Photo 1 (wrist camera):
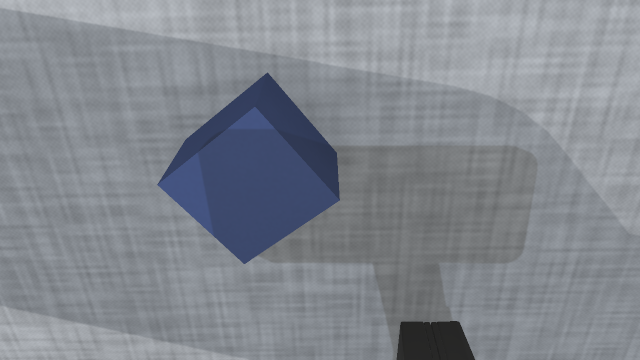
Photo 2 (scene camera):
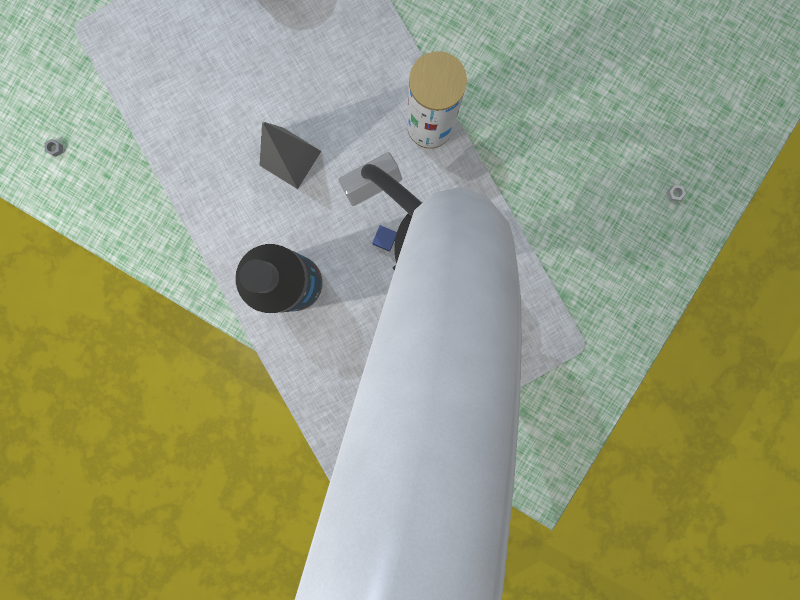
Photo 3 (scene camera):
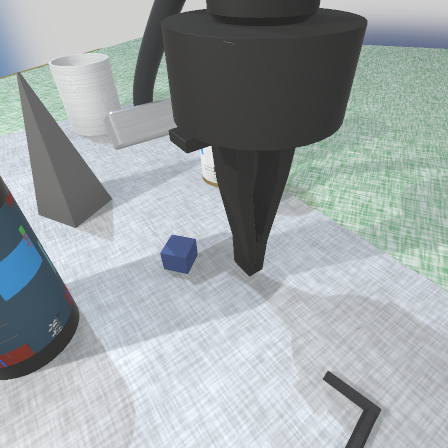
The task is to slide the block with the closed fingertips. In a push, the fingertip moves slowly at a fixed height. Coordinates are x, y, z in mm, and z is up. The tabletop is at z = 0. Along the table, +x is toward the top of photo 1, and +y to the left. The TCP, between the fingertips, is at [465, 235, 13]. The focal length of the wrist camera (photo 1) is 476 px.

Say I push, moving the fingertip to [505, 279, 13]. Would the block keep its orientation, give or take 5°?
No.
